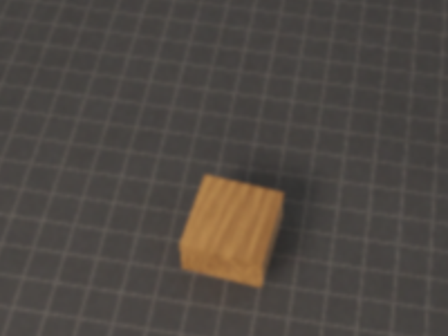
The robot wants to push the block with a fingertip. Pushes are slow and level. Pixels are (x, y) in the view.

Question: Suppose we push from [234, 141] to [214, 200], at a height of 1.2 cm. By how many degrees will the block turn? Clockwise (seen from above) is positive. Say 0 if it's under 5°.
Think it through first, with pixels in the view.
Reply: In the view, it goes mostly down.
The center of mass is at [233, 230]. Projected to the push's height, it's at [232, 224].
The push's line passes left of the center of mass.
Pushing down, left of the center of mass, turns it counterclockwise.
Answer: -17
